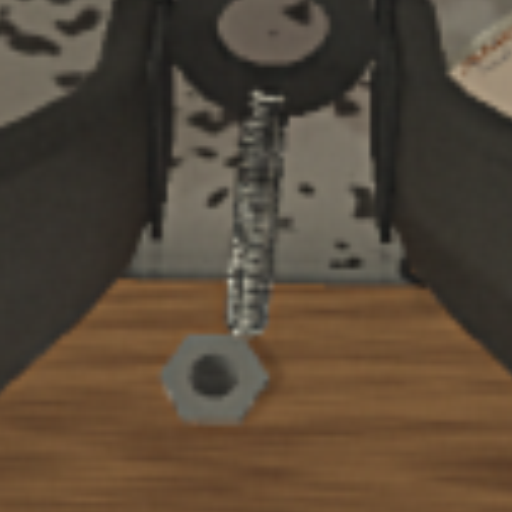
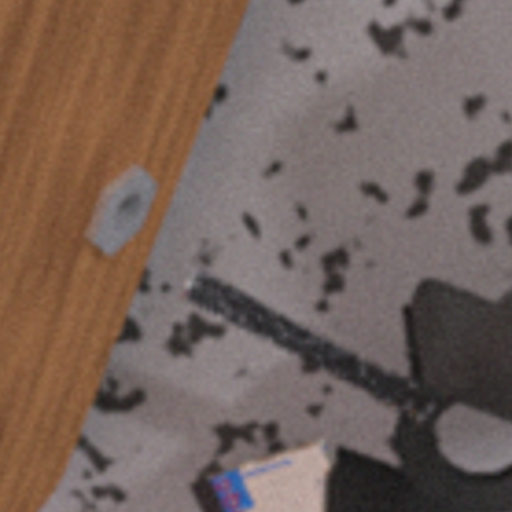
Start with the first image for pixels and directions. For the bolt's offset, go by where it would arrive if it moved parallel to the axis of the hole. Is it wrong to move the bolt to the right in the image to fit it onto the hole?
Yes
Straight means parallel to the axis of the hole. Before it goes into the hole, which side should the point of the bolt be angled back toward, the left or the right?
It should be angled back toward the right.
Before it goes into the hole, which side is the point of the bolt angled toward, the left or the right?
It's angled toward the left.
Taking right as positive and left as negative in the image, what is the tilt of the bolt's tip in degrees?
-2°
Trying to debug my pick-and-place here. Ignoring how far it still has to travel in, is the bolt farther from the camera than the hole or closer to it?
Closer
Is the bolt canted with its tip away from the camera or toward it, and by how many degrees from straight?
Tip toward the camera, 9°
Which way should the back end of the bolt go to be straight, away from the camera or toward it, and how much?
Toward the camera, 9 degrees.
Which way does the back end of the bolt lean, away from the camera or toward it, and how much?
Away from the camera, 9 degrees.
